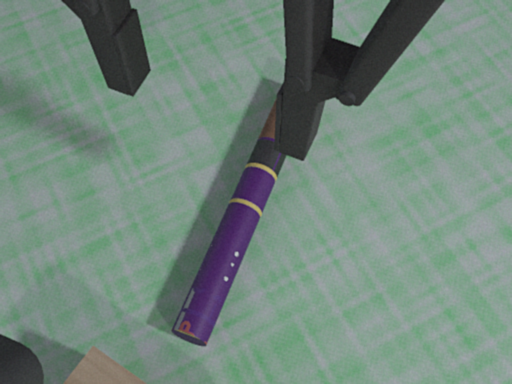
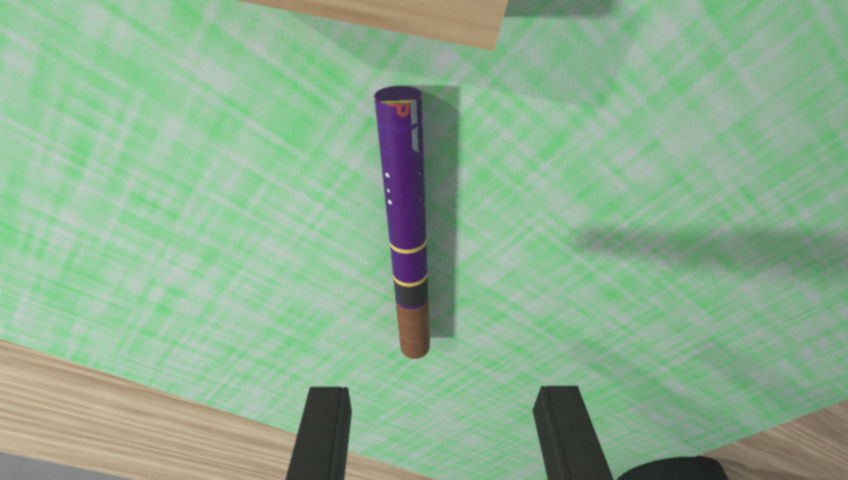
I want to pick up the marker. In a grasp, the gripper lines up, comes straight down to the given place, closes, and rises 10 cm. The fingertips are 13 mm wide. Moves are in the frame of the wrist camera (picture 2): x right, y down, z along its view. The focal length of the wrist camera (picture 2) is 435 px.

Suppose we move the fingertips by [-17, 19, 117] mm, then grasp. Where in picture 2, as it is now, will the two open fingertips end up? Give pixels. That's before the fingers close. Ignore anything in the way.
[355, 356] and [452, 356]

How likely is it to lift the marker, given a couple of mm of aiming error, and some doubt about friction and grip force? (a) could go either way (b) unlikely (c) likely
b

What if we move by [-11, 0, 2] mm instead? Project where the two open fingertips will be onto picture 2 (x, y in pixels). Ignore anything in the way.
[315, 396] and [498, 395]

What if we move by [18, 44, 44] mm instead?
[414, 468] and [552, 466]

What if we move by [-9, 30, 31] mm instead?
[340, 451] and [490, 450]

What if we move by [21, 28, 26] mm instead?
[422, 451] and [576, 449]

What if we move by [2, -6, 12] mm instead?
[363, 365] and [532, 364]

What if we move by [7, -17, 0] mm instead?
[373, 342] and [558, 342]

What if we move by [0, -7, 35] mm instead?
[366, 346] and [512, 345]
